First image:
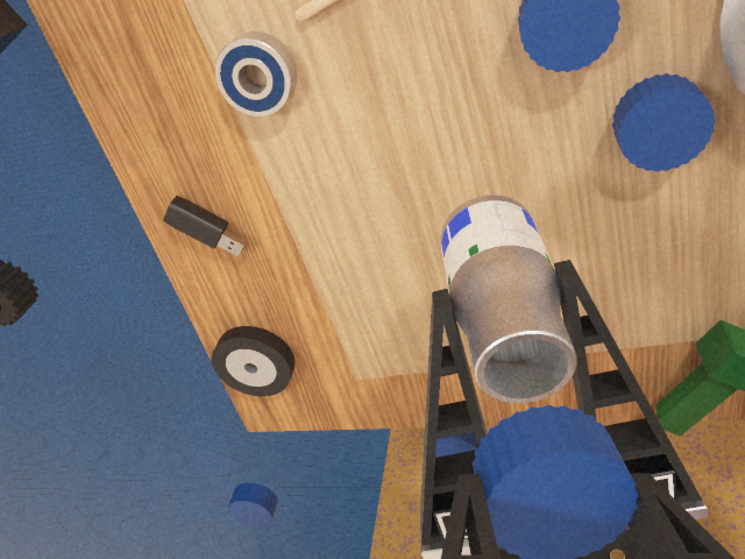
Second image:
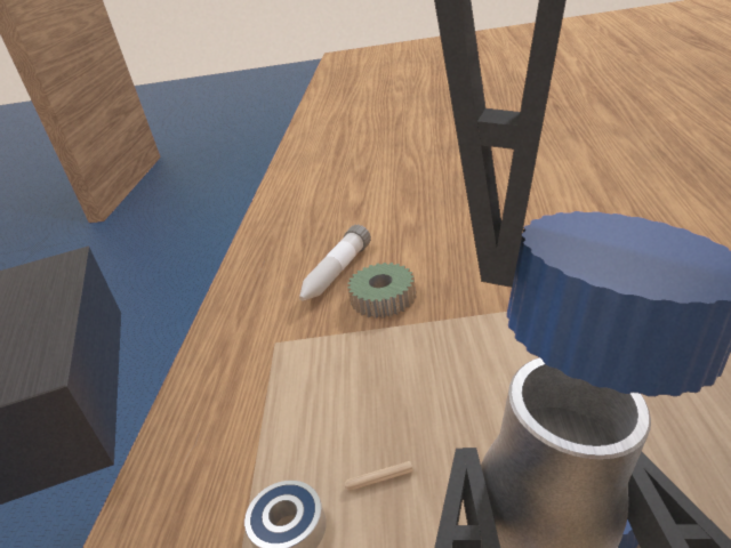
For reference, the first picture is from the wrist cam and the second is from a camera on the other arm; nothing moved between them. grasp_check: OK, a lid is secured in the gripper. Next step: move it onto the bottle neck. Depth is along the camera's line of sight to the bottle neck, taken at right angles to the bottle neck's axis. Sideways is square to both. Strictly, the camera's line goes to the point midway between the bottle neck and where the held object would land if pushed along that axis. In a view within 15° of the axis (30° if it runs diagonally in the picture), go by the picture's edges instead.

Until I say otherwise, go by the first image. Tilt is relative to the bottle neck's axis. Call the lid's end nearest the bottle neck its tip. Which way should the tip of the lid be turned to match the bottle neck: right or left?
Right

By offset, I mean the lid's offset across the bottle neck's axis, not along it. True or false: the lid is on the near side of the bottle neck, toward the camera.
False

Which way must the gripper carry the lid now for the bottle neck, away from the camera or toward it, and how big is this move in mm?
Toward the camera, 6 mm.

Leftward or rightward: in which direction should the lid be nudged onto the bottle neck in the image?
Rightward

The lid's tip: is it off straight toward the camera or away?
Away, by 9°.
